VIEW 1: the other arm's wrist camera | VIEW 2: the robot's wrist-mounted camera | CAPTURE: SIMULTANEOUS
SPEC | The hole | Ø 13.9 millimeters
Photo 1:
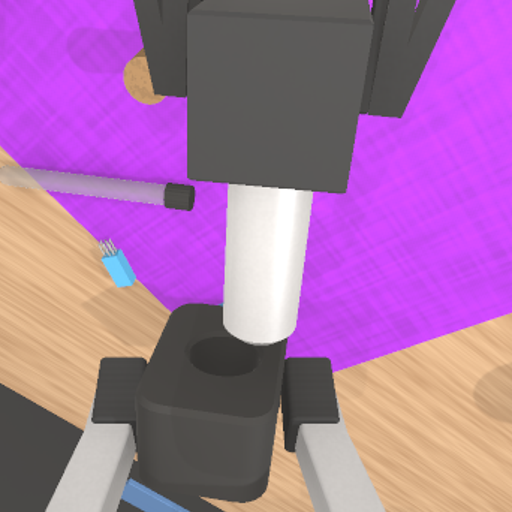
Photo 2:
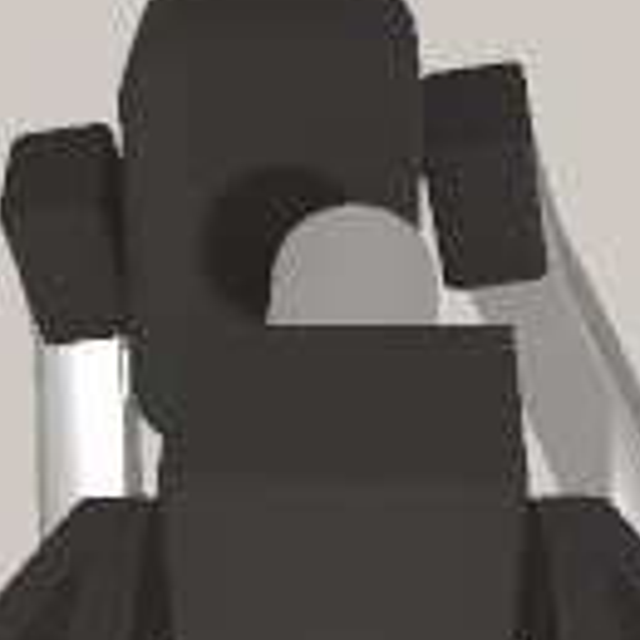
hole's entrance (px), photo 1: [224, 352]
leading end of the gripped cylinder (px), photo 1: [258, 329]
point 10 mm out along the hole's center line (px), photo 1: [227, 308]
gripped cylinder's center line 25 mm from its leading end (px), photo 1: [269, 206]
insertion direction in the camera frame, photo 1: [-0.05, 0.83, 0.56]
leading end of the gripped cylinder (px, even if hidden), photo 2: [355, 271]
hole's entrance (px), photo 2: [284, 251]
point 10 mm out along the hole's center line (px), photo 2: [281, 294]
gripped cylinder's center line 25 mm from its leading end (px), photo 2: [350, 412]
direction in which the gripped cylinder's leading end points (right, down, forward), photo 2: [0.02, -0.55, 0.84]
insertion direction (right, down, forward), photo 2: [0.00, -0.50, 0.87]
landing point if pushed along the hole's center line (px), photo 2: [355, 246]
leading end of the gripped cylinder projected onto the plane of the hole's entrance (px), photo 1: [255, 355]
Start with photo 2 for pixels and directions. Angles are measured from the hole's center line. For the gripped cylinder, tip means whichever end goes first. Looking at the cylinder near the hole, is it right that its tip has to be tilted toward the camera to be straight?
No
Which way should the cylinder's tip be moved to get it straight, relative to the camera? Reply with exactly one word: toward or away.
away
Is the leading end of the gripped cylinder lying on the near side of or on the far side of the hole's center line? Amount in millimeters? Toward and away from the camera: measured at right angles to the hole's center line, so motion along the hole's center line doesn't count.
0.7 mm to the near side
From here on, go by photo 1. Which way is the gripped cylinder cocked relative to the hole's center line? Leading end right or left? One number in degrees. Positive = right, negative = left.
+1
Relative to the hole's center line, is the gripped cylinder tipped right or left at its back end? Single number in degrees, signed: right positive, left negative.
-1
